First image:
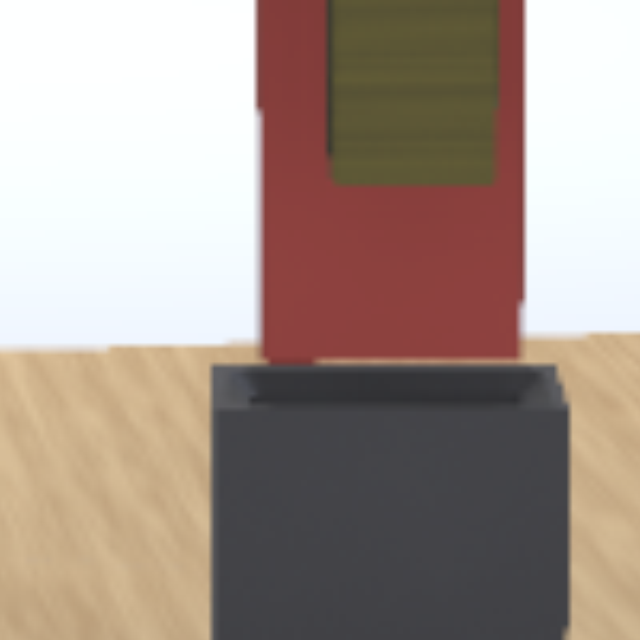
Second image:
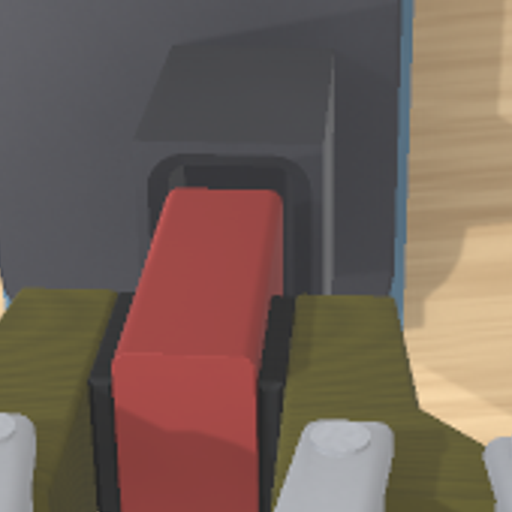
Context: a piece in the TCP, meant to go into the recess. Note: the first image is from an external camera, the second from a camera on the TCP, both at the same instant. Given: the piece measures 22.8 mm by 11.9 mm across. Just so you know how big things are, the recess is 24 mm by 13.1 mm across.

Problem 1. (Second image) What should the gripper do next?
It's lined up and straight, so slide it straight in.
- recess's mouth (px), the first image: (388, 386)
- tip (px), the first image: (390, 349)
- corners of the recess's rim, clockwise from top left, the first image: (248, 372), (520, 371), (529, 401), (251, 402)
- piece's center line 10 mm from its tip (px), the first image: (390, 238)
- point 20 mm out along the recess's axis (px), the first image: (388, 163)
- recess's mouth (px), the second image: (231, 277)
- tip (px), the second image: (226, 289)
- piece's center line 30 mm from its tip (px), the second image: (195, 435)
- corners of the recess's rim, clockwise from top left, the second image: (165, 171), (292, 174), (292, 377), (174, 374)
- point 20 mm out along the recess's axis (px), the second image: (212, 365)
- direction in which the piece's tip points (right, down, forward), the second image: [0.01, -0.48, 0.88]
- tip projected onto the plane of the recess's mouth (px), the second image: (229, 276)
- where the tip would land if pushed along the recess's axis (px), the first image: (390, 386)
